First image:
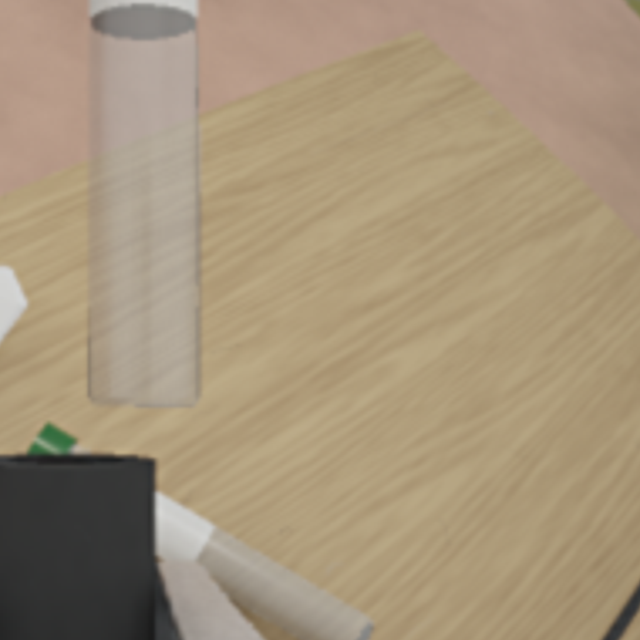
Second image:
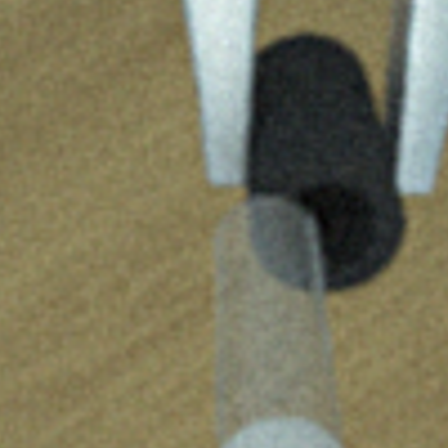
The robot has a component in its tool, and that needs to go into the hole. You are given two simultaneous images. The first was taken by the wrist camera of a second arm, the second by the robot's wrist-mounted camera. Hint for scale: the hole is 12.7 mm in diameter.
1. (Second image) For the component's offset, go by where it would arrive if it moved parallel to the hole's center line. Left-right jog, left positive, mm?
-7.7 mm

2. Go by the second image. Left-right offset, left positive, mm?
7.7 mm

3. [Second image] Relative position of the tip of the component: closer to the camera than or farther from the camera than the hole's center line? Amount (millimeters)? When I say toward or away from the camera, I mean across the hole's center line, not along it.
3.5 mm closer

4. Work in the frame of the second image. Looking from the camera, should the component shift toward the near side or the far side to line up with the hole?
Far side
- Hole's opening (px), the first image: [65, 459]
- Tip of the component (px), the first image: [144, 406]
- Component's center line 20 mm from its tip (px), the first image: [144, 220]
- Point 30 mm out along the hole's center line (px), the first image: [65, 184]
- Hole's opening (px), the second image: [328, 228]
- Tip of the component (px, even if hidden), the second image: [265, 235]
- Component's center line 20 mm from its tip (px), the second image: [272, 331]
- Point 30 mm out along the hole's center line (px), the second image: [352, 368]
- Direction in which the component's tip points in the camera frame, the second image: [-0.01, -0.56, 0.83]
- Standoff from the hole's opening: 5.8 mm
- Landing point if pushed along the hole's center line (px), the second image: [263, 212]
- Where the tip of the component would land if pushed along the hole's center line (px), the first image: [143, 460]
